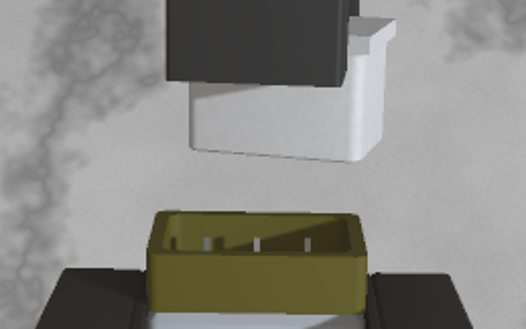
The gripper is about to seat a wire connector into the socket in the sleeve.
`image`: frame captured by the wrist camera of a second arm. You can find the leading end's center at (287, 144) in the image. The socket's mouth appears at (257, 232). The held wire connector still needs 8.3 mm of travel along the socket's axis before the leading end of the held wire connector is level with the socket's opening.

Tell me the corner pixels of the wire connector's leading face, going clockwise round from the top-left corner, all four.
(185, 150), (222, 126), (384, 138), (358, 164)
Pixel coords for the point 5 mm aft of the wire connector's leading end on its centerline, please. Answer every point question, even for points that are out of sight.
(287, 103)
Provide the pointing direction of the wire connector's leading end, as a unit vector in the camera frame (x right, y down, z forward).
[-0.02, 0.92, 0.38]
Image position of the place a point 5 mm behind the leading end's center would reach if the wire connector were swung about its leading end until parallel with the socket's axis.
(287, 103)
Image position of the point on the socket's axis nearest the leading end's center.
(258, 163)
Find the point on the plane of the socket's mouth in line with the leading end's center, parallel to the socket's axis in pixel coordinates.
(285, 210)
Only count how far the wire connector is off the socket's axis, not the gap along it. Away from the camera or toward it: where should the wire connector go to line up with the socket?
Toward it
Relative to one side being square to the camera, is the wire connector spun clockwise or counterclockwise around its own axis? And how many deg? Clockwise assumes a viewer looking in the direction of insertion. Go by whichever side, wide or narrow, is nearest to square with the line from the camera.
Clockwise, 15°
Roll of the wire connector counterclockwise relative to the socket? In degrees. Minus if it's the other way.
-16
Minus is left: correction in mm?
-3.3 mm
